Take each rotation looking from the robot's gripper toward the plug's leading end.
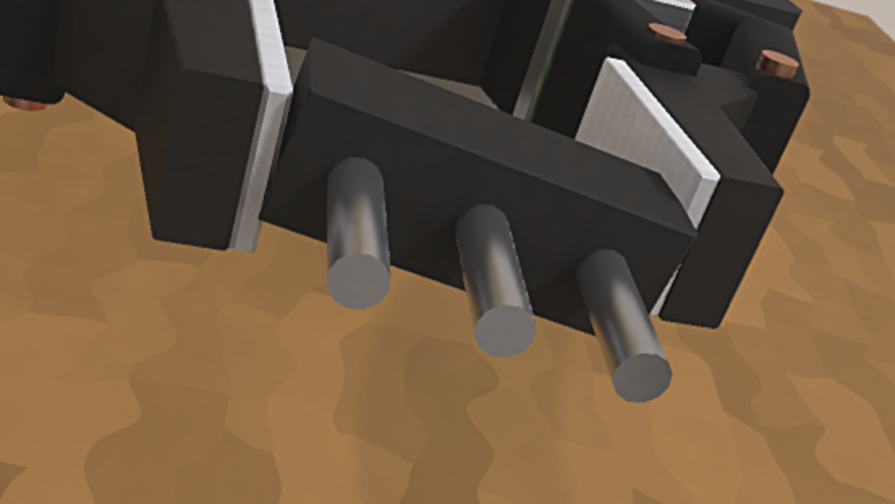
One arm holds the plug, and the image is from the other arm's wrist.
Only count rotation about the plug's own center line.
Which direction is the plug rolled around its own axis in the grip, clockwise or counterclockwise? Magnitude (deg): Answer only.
7 degrees counterclockwise

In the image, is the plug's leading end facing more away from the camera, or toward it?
toward
